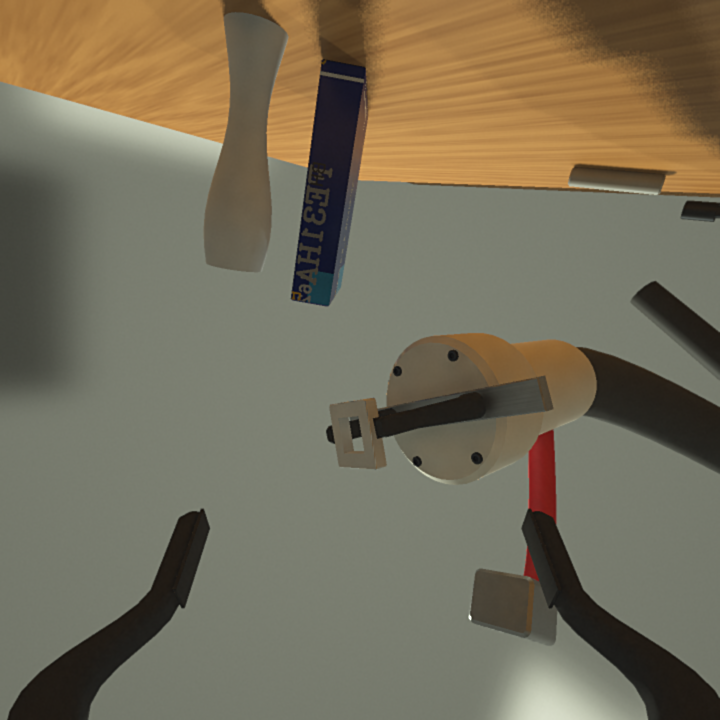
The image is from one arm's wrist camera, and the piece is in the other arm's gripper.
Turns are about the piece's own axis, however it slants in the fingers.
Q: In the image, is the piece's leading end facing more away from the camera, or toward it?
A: toward
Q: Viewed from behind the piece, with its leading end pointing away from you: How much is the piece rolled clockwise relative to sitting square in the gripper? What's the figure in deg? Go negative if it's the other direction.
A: -2.6
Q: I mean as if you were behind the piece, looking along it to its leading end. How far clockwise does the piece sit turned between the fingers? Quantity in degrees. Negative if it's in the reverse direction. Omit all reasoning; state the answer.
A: -2.6
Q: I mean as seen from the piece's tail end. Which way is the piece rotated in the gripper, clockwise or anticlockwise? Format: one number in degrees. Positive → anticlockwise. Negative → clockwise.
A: 2.6
